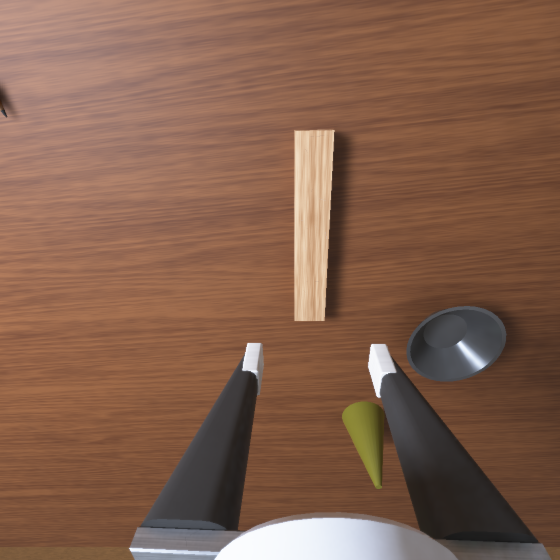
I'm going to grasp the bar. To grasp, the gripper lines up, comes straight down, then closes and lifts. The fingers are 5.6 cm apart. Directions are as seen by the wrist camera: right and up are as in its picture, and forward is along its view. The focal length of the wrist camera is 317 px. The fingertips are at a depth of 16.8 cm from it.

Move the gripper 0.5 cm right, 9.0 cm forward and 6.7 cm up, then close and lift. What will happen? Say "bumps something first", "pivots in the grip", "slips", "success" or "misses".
misses

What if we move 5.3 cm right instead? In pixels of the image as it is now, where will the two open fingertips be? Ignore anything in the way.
(362, 354) and (470, 355)

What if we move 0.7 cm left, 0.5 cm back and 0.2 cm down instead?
(248, 361) and (357, 362)

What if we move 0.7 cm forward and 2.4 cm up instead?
(263, 308) and (365, 308)

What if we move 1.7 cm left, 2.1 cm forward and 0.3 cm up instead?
(237, 340) and (331, 341)
